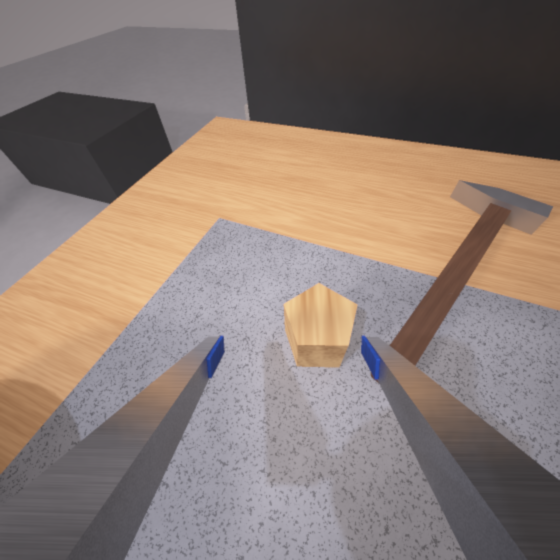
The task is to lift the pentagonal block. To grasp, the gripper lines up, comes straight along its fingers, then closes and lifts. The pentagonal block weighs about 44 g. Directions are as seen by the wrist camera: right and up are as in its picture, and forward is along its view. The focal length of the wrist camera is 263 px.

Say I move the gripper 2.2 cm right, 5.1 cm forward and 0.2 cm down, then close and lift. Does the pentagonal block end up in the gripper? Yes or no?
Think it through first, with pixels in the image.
Open fingertips: (268, 329) and (369, 329)
Their height above the table: 2.3 cm
Way in: clear.
The fingers overlap it by 2.7 cm from their tips.
Width at the pads: 4.6 cm
Once gripped, the pads press on it about 20° from head-on.
Weight: about 44 g
Center of mass: (318, 328)
The pads can hold that.
Answer: Yes
